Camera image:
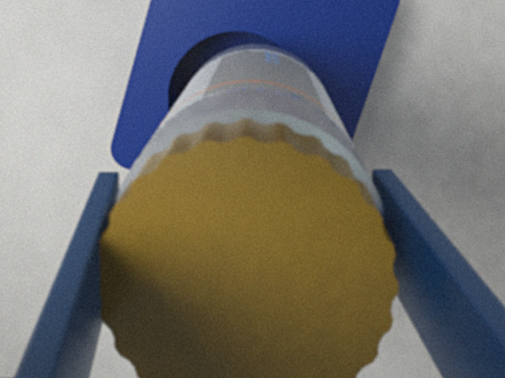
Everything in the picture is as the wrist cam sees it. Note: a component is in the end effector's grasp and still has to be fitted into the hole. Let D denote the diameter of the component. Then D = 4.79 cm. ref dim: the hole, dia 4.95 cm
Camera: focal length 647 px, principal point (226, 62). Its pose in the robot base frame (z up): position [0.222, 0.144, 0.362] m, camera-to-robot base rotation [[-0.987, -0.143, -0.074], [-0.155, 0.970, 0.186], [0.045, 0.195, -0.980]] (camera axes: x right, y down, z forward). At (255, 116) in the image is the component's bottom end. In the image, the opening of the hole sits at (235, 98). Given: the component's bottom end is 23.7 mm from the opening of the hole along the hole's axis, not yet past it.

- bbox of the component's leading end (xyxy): [189, 50, 322, 180]
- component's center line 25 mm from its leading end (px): (254, 135)
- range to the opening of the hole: 23.5 cm
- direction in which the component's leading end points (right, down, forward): [0.06, -0.14, 0.99]
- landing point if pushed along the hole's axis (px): (249, 98)
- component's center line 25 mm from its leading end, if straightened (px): (263, 140)
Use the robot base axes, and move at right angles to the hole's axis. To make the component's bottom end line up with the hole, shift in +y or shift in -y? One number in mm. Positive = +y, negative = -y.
+0.8
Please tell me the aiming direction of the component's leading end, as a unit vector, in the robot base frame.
[-0.11, 0.04, -0.99]
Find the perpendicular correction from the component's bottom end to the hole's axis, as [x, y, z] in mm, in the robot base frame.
[5.0, 0.8, 0.0]
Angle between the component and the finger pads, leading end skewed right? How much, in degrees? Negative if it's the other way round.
+6
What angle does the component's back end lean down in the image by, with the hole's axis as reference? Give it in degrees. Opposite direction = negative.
-3
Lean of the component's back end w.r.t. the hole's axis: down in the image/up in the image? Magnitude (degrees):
3° up
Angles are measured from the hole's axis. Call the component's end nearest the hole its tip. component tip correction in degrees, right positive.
-6
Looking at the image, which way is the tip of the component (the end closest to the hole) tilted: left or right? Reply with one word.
right
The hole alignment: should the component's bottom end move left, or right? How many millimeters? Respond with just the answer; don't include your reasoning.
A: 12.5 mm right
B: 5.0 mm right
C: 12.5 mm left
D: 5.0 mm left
D
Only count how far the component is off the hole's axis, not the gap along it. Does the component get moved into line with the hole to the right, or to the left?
left
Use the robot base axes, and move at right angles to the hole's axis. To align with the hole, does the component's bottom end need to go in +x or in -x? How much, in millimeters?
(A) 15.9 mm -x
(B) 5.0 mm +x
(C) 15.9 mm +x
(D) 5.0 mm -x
B
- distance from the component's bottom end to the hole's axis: 5.0 mm
